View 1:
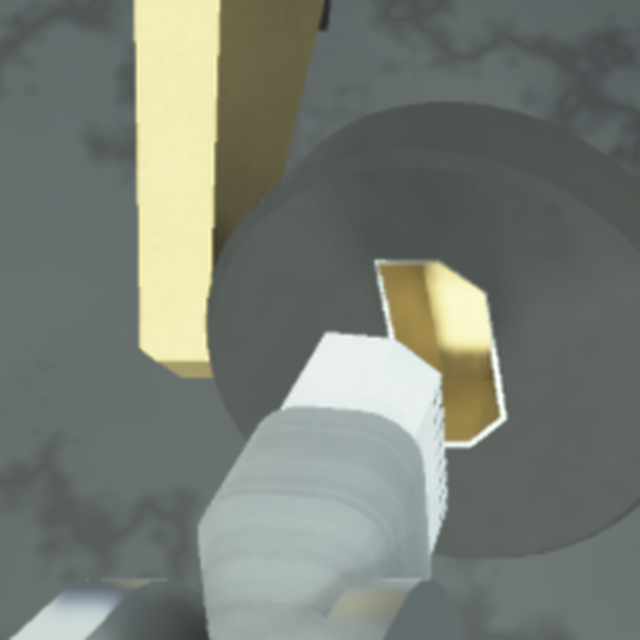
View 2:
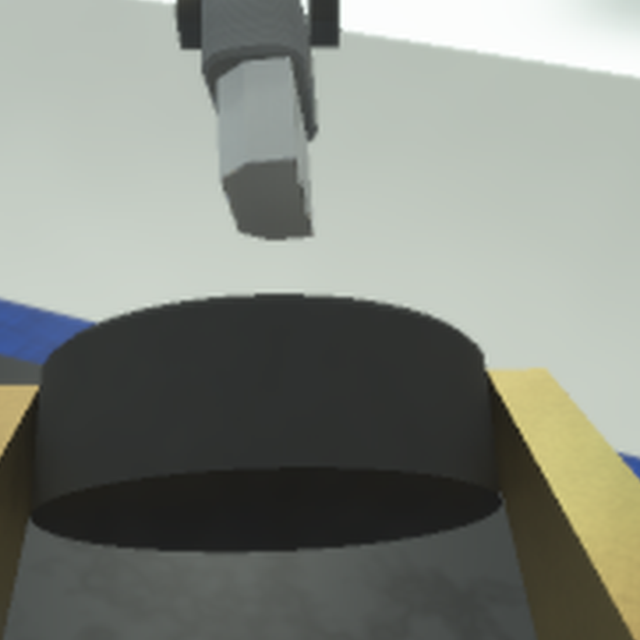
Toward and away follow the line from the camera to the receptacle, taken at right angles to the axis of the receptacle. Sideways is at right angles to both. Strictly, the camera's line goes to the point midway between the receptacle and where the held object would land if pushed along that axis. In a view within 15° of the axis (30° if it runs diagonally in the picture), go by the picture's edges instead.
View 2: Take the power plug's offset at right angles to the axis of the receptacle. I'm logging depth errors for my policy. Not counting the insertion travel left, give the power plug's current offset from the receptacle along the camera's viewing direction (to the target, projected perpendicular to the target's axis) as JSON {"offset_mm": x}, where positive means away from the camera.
{"offset_mm": -2.0}

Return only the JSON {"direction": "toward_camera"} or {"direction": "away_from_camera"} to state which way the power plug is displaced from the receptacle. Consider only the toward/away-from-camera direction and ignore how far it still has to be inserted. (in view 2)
{"direction": "toward_camera"}

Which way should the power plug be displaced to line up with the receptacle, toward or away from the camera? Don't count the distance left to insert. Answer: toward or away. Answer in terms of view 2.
away
